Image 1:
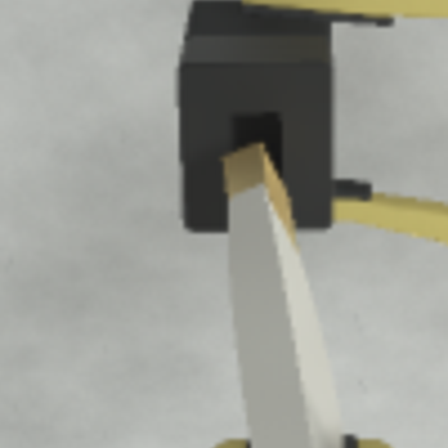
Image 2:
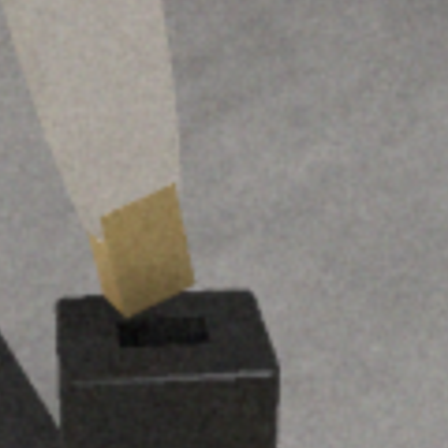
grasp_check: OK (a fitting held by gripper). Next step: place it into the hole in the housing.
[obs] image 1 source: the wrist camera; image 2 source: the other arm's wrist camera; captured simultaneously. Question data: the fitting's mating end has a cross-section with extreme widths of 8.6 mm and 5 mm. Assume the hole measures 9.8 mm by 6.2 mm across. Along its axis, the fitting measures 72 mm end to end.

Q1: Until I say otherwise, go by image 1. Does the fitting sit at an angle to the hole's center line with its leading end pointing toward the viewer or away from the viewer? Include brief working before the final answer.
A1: Leading end at (255, 174)
30 mm back along its center line: (280, 327)
If it were straight, that would be at (248, 282)
The difference has a component of 46.3 px away from the viewer
At about 8.34 px/mm, that's 46.3 / 8.34 = 5.6 mm
Its back end leans asin(5.6 / 30) = 11° that way, so its leading end points toward the viewer
=> Toward
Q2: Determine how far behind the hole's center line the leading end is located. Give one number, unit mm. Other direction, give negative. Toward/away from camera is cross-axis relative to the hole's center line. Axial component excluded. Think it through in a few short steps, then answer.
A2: Image 1: leading end at (255, 174), hole at (256, 149)
Image 2: leading end at (150, 292), hole at (162, 331)
Let g be the gap along the axis, d the offset away from image 1's camera, and s the offset to the right in image 1
s ≈ 0.0 mm
In image 1 it looks 3.0 mm out along the axis: 0.37 g + 0.93 d = 3.0
In image 2 it looks 4.2 mm out along the axis: 0.87 g - 0.01 d - 0.49 s = 4.2
Solving: g = 4.8 mm, d = 1.3 mm
=> 1.3
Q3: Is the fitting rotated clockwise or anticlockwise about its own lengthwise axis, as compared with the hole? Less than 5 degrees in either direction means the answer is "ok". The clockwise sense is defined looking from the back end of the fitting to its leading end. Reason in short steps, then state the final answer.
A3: Across its leading end, its midline runs from (237, 181) to (272, 167)
Matched to the hole, that would run from (235, 175) to (274, 173)
So it's rolled about 23° anticlockwise
=> Anticlockwise
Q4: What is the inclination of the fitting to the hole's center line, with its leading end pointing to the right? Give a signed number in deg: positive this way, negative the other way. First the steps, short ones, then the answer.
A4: Leading end at (255, 174)
30 mm back along its center line: (280, 327)
If it were straight, that would be at (248, 282)
The difference has a component of 34.8 px to the right
At about 9.36 px/mm, that's 34.8 / 9.36 = 3.7 mm
Its back end leans asin(3.7 / 30) = 7° that way, so its leading end points to the left
=> -7
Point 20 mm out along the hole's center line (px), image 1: (252, 214)
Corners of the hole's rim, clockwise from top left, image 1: (230, 113), (281, 113), (281, 185), (232, 186)
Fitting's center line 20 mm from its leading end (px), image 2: (111, 127)
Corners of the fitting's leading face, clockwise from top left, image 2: (106, 298), (172, 267), (193, 286), (127, 318)
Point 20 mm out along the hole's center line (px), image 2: (162, 159)
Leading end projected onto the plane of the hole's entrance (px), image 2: (150, 332)
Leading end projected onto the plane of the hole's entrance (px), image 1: (255, 159)
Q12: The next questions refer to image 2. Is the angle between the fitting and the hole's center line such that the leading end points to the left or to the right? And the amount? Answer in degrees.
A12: 11 degrees right
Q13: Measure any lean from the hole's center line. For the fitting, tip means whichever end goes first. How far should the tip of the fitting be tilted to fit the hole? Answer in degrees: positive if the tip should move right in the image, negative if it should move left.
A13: -11°
